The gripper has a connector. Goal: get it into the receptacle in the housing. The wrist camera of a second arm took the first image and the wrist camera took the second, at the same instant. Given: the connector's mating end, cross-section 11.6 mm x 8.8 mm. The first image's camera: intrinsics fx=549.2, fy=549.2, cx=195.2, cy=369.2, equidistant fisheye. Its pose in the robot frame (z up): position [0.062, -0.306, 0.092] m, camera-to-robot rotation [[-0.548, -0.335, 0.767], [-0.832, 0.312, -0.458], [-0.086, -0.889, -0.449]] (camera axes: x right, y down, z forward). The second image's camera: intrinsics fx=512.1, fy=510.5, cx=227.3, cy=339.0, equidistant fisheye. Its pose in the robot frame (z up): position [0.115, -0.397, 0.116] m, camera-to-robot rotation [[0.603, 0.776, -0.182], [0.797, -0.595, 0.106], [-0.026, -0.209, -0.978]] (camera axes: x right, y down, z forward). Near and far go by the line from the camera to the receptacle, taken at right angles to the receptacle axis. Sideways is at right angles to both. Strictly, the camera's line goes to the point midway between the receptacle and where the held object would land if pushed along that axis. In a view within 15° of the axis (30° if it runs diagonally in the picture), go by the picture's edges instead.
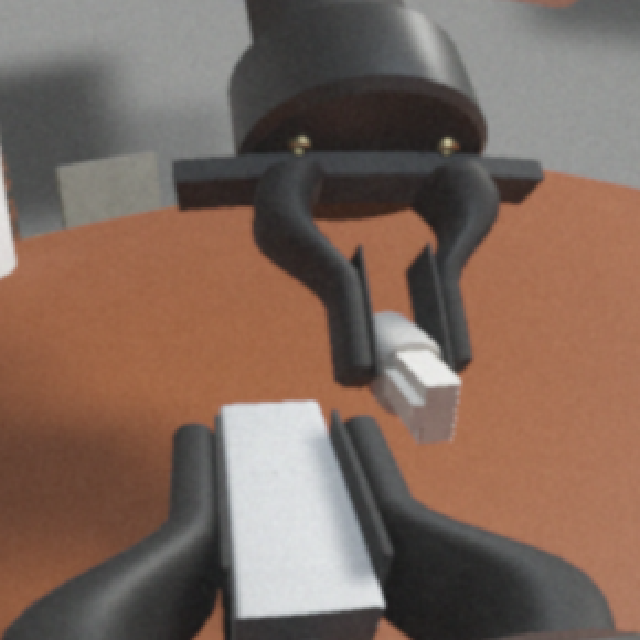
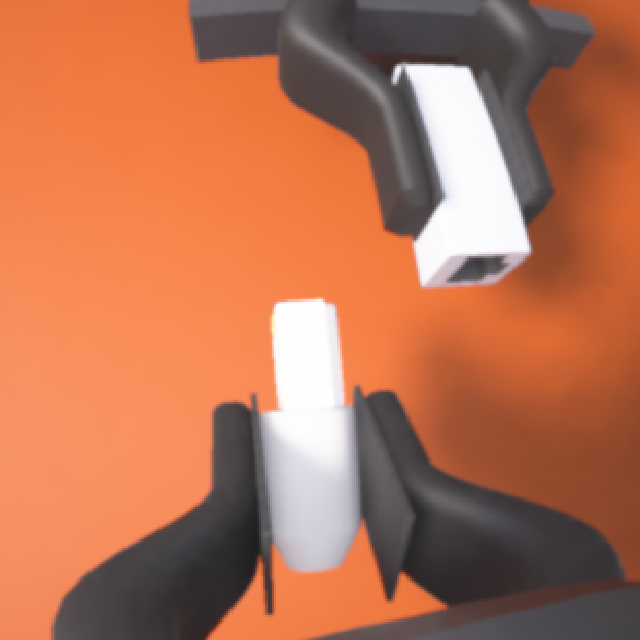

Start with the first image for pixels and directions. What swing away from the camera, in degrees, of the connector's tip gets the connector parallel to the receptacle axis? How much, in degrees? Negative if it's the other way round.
5
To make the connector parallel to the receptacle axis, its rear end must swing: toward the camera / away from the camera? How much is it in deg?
Toward, 5 degrees
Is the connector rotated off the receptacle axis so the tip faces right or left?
Right
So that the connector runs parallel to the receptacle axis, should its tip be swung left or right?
Left
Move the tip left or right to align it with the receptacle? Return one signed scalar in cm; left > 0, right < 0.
2.78
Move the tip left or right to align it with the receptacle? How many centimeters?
Left, 2.78 cm
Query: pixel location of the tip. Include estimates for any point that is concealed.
(439,414)
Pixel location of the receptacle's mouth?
(267,446)
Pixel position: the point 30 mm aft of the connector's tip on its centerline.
(386,352)
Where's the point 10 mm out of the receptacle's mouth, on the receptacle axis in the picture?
(261,411)
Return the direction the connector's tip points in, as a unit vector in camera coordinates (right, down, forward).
[0.00, 0.38, -0.92]
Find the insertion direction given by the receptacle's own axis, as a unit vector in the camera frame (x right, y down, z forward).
[0.00, 0.47, -0.88]
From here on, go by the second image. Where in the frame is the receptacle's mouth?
(474,270)
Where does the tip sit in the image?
(295,309)
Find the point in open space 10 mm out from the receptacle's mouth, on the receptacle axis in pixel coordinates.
(486,328)
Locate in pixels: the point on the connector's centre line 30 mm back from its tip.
(311,509)
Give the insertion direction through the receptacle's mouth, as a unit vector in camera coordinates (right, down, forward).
[-0.07, -0.97, 0.23]
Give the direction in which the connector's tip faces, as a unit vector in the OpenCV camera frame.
[-0.07, -0.99, 0.14]
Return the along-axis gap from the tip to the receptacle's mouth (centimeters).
0.48 cm
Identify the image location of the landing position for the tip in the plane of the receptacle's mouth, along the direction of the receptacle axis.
(292,279)
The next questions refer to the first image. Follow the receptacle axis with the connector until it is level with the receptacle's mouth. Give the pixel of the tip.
(450,430)
